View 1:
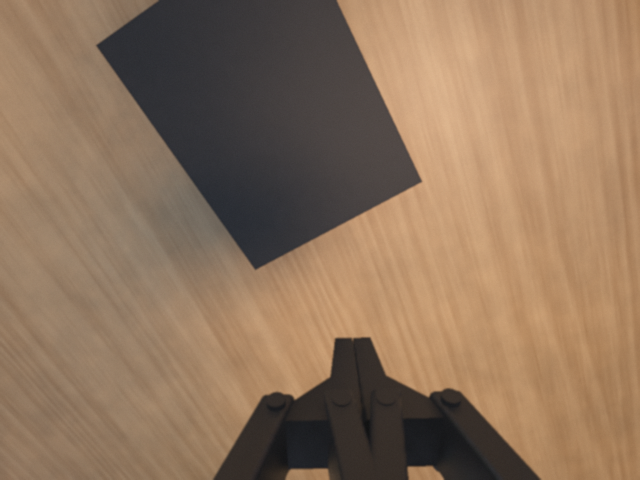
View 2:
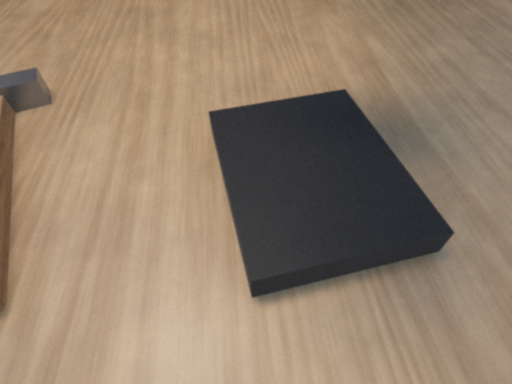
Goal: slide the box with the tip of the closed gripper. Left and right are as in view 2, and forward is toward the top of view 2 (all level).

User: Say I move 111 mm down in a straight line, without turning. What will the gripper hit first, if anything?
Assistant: Nothing
